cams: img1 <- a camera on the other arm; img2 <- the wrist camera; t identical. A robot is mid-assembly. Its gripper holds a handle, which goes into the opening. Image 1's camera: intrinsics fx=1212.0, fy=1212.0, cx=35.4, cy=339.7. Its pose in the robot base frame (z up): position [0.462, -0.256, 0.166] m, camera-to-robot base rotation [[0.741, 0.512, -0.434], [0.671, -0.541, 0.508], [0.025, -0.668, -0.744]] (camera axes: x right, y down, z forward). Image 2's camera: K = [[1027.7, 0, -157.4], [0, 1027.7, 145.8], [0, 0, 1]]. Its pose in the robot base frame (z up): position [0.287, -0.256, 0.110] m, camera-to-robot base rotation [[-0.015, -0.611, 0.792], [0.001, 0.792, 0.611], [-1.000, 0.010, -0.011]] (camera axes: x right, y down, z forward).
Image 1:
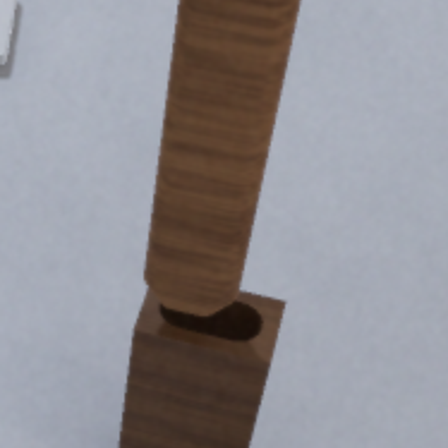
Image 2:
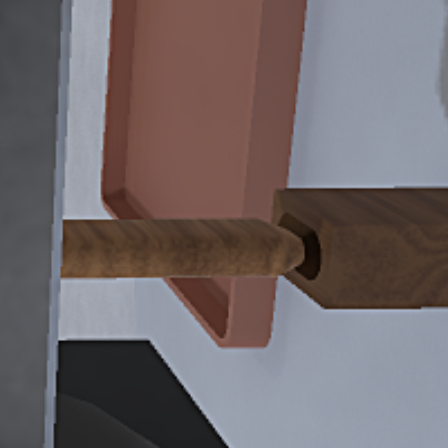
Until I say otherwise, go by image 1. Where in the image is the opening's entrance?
[210, 315]

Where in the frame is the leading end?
[187, 303]

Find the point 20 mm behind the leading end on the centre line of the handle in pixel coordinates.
[205, 198]

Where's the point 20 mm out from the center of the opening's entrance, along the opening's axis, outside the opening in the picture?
[230, 212]

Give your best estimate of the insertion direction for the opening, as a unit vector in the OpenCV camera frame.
[-0.03, 0.67, 0.74]

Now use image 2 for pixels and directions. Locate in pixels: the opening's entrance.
[298, 246]

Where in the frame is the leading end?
[292, 246]

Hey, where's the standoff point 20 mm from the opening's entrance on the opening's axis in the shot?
[168, 247]

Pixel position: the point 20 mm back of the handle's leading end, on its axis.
[160, 247]

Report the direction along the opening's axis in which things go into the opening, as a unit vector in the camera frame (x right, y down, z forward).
[1.00, -0.01, 0.01]

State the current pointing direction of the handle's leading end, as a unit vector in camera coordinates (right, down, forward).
[1.00, -0.01, 0.01]

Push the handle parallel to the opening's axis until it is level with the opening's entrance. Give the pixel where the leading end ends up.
[309, 245]

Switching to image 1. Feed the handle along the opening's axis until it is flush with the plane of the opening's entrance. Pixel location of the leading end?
[185, 315]

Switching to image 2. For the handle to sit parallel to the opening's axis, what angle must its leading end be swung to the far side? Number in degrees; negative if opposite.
0

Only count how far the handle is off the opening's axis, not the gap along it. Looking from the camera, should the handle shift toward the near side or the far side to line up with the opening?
Far side

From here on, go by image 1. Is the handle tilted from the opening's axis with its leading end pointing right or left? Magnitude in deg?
0 degrees

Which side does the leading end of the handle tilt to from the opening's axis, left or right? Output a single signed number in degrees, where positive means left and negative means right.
0
